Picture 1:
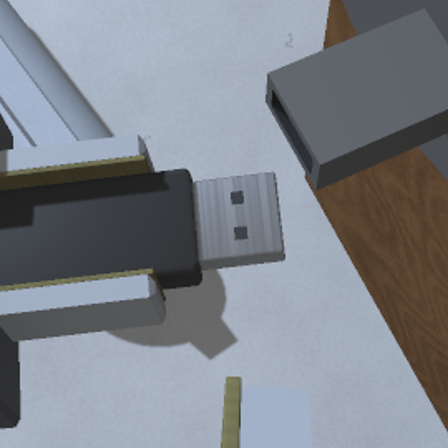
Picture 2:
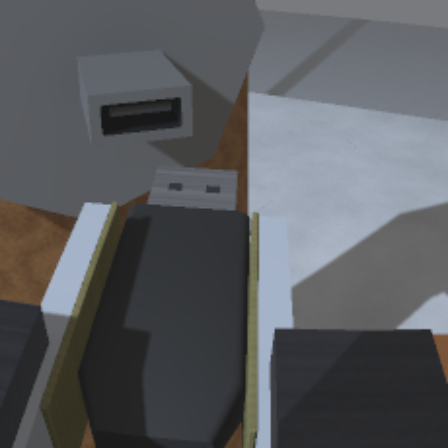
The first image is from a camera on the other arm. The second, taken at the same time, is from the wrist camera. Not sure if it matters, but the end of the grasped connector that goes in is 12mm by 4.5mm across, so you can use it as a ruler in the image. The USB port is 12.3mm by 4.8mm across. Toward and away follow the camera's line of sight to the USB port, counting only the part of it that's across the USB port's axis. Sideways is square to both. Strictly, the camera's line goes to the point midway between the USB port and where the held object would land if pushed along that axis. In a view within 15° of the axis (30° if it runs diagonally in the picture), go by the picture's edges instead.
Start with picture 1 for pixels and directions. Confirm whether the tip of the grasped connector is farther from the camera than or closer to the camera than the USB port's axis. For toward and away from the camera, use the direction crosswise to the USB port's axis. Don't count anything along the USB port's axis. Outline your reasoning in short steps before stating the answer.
Picture 1: tip at (280, 216), USB port at (291, 132)
Picture 2: tip at (197, 180), USB port at (141, 116)
Let g be the gap along the axis, d the offset away from picture 1's camera, and s the offset downward in picture 1
s ≈ 10.1 mm
In picture 1 it looks 6.1 mm out along the axis: 0.97 g + 0.25 d - 0.01 s = 6.1
In picture 2 it looks 2.9 mm across the axis (right is positive): -0.71 d + 0.7 s = 2.9
Solving: g = 4.9 mm, d = 5.9 mm
=> Farther
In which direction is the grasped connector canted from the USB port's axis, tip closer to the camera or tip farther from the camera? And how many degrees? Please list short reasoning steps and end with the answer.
If it were straight, the grasped connector would be seen about 77° from end-on
It's seen about 91° from end-on
Its tail end leans 91 - 77 = 14° farther from the camera, so its tip points closer to the camera
=> 14 degrees closer
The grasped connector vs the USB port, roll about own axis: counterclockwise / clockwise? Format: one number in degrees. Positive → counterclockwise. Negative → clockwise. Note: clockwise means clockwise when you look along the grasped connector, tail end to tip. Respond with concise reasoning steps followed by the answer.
Across its tip, its midline runs from (275, 176) to (285, 256)
Matched to the USB port, that would run from (275, 177) to (284, 255)
So it's rolled about 2° clockwise
=> -2
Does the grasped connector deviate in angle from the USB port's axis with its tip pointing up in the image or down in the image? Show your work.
Tip at (280, 216)
30 mm back along its center line: (69, 241)
If it were straight, that would be at (83, 302)
The difference has a component of 61.7 px up in the image
At about 7.22 px/mm, that's 61.7 / 7.22 = 8.5 mm
Its tail end leans asin(8.5 / 30) = 16° that way, so its tip points down in the image
=> Down
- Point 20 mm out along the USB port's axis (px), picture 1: (159, 188)
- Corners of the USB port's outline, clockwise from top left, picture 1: (272, 88), (313, 160), (311, 175), (271, 105)
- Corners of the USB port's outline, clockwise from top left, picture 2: (99, 105), (181, 97), (182, 127), (102, 136)
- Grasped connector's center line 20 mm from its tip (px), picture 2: (182, 266)
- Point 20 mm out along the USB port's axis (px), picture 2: (170, 171)
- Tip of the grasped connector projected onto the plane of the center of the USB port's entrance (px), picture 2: (189, 167)
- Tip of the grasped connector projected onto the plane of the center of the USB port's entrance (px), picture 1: (310, 202)
